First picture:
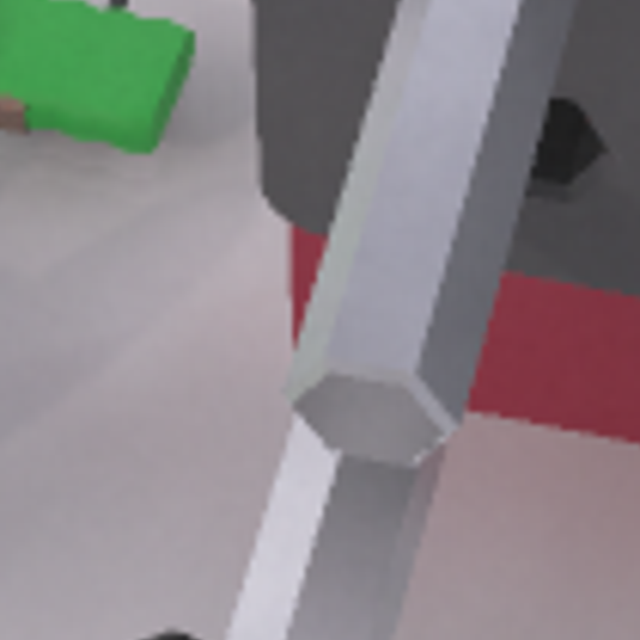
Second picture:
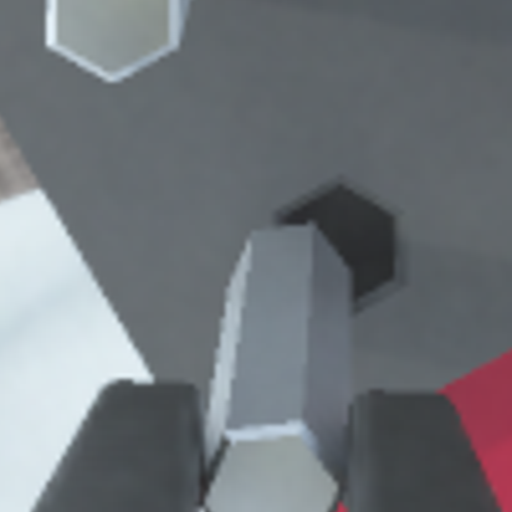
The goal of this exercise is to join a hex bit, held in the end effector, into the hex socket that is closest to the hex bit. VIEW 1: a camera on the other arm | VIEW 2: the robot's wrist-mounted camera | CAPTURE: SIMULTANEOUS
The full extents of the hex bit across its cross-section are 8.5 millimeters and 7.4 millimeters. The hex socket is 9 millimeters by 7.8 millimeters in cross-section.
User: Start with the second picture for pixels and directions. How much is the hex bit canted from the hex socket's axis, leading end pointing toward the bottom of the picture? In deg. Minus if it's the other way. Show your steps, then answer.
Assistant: Leading end at x=290, y=276
30 mm back along its center line: x=279, y=396
If it were straight, that would be at x=284, y=400
The difference has a component of 4.1 px toward the top of the picture
At about 16.1 px/mm, that's 4.1 / 16.1 = 0.3 mm
Its tail end leans asin(0.3 / 30) = 1° that way, so its leading end points toward the bottom of the picture
=> 1

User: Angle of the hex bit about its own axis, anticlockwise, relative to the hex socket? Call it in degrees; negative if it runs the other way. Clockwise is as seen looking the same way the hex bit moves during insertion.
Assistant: -22

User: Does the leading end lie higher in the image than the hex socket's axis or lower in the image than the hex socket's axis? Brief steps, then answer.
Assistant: Leading end at x=290, y=276, hex socket at x=340, y=249
Gap along the axis ≈ 0.2 mm
Pushed straight in, it lands at x=290, y=275
Its miss has a component of 26.4 px toward the bottom of the picture
Scale that way ≈ 13.97 px/mm
Offset = 26.4 / 13.97 = 1.9 mm
=> lower
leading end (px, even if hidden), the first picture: x=459, y=134
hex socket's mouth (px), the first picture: x=528, y=144
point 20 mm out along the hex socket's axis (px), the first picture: x=451, y=427
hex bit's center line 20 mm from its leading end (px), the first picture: x=377, y=413
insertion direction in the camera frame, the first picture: [0.20, -0.81, 0.55]
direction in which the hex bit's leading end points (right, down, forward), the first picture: [0.21, -0.81, 0.55]
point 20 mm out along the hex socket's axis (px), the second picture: x=341, y=325
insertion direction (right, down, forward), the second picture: [-0.02, -0.13, 0.99]
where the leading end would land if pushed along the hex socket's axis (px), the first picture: x=460, y=131
